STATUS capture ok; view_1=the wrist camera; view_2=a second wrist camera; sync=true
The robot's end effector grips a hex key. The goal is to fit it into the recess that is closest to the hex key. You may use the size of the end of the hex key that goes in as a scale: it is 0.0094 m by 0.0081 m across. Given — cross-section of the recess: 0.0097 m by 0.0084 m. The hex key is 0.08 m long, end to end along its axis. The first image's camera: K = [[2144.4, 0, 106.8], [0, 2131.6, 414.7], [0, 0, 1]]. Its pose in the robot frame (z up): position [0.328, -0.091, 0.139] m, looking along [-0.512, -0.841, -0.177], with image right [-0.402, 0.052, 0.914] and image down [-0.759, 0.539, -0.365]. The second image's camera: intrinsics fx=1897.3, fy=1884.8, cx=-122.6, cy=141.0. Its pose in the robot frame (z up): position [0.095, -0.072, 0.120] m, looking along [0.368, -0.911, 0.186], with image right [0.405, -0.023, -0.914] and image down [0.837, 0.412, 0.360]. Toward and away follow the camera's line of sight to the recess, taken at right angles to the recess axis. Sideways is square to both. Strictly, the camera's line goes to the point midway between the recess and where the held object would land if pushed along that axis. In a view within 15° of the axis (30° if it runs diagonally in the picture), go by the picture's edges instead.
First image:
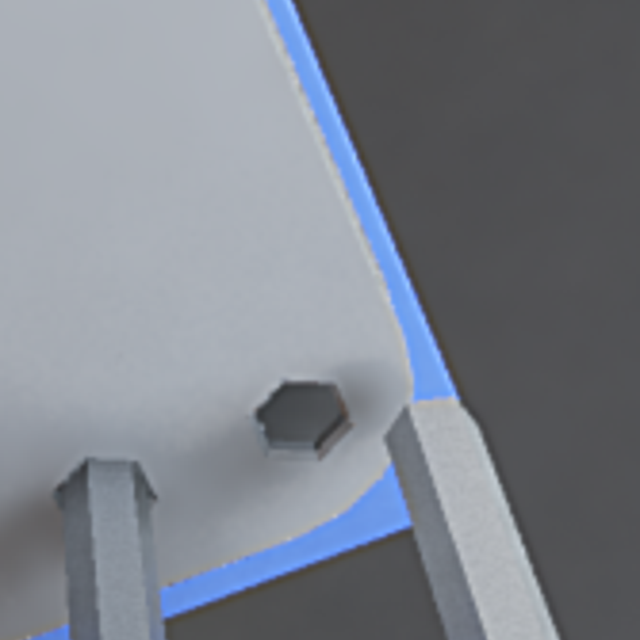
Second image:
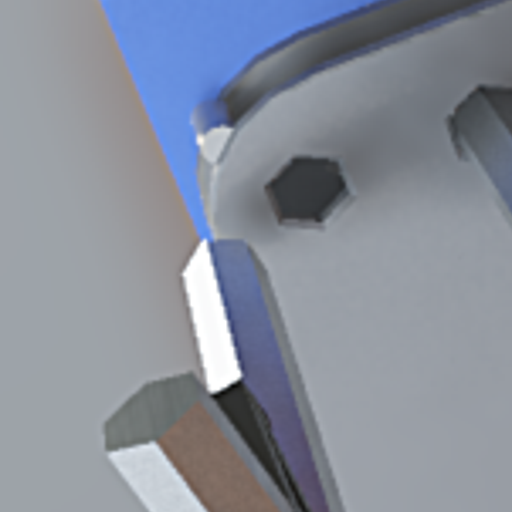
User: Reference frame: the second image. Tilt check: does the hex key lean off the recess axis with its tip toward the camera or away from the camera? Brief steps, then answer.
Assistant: Tip at [225, 269]
30 mm back along its center line: [258, 389]
If it were straight, that would be at [267, 408]
The difference has a component of 20.4 px toward the camera
At about 8.32 px/mm, that's 20.4 / 8.32 = 2.5 mm
Its tail end leans asin(2.5 / 30) = 5° that way, so its tip points away from the camera
So: away
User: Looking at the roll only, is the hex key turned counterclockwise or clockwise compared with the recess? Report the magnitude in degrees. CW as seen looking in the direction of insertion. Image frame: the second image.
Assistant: counterclockwise, 12°
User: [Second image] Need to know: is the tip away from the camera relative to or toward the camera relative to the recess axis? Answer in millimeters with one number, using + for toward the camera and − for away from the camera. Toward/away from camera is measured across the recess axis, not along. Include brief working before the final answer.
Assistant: The second image: tip at [225, 269], recess at [311, 192]
The first image: tip at [429, 428], recess at [300, 421]
Let g be the gap along the axis, d the offset away from the second image's camera, and s the offset to the right in the second image
s ≈ -12.5 mm
In the second image it looks 4.7 mm out along the axis: 0.47 g + 0.88 d + 0.05 s = 4.7
In the first image it looks 3.6 mm out along the axis: 0.55 g - 0.82 d + 0.12 s = 3.6
Solving: g = 10.2 mm, d = 0.6 mm
So: -0.6
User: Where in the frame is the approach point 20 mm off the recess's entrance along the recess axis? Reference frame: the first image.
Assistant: [326, 532]
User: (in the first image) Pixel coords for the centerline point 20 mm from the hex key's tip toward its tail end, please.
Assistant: [474, 558]
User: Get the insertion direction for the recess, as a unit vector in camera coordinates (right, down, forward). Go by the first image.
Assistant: [-0.05, -0.54, 0.84]
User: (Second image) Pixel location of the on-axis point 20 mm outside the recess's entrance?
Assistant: [344, 270]
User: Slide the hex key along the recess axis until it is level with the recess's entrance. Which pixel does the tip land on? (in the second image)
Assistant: [213, 230]
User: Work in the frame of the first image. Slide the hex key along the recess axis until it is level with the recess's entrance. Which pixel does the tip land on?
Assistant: [411, 375]
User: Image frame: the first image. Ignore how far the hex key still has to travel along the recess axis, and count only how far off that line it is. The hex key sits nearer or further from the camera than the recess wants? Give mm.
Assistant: Nearer, 1.8 mm.
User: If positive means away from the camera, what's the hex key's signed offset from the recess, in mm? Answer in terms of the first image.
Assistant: -1.8 mm
